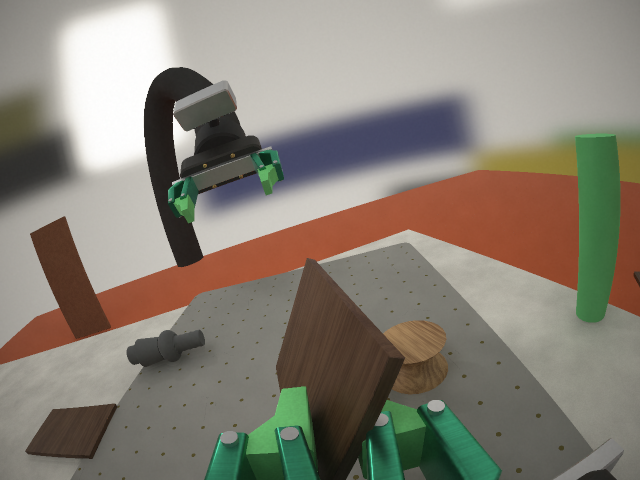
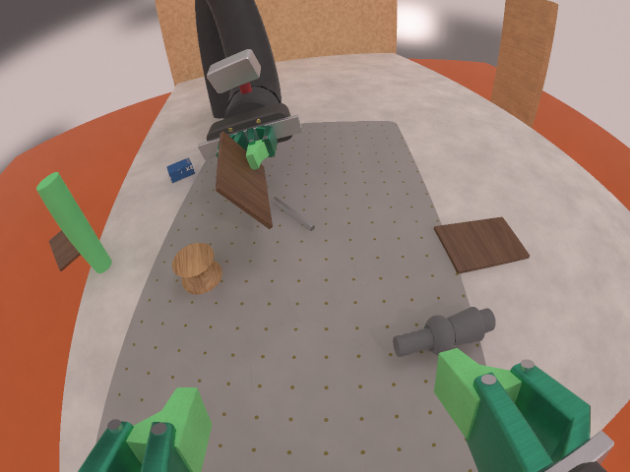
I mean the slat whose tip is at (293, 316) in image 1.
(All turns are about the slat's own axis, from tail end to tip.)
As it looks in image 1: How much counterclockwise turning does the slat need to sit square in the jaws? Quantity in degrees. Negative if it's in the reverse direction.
23
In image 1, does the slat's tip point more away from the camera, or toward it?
Away
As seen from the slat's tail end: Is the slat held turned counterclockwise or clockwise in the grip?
Clockwise
